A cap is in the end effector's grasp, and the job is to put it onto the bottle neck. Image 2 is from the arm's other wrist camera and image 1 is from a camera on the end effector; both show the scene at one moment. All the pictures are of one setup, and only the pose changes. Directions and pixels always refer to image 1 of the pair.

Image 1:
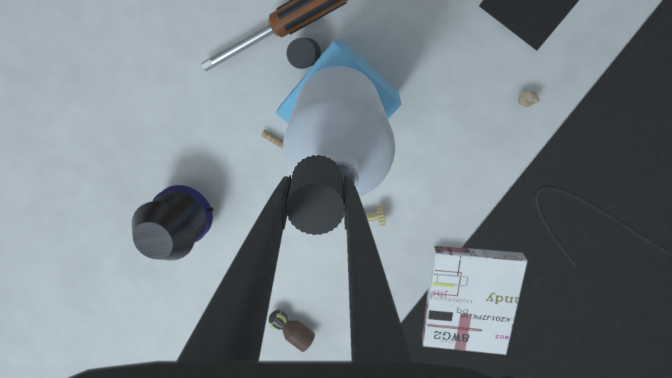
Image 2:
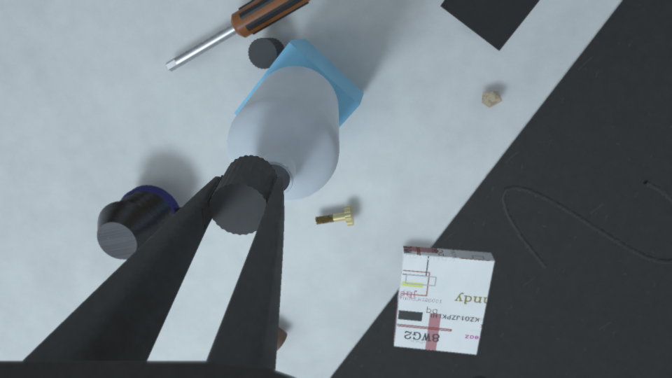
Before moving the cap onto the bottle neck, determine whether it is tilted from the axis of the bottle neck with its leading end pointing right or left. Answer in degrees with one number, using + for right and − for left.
-1
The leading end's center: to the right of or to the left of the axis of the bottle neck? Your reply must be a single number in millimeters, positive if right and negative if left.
-10.1
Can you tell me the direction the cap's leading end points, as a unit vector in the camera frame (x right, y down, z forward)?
[-0.01, -0.44, 0.90]

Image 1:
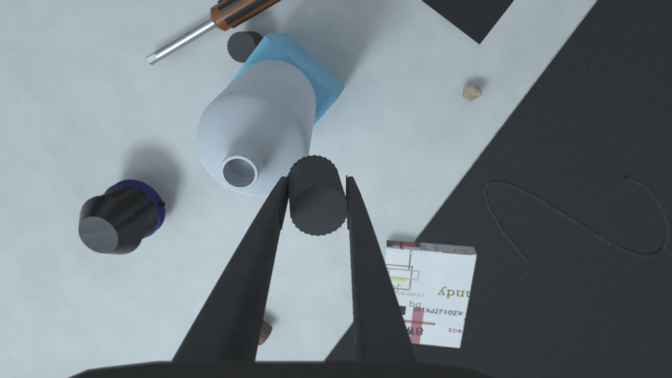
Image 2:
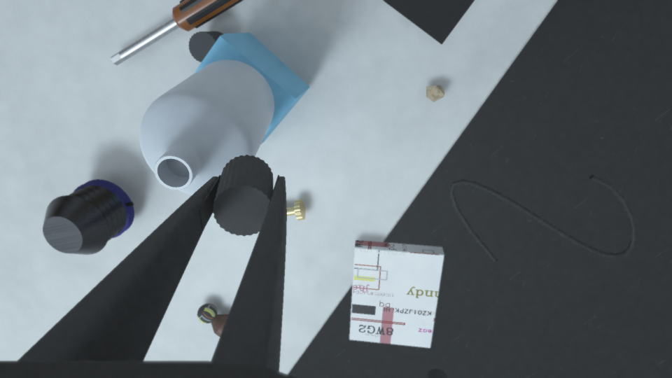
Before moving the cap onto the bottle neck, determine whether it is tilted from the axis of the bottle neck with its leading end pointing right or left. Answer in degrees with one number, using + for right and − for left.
-7
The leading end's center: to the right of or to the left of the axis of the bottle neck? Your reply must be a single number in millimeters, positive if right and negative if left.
32.6
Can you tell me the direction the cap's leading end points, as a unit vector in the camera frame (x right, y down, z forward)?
[-0.13, -0.47, 0.87]
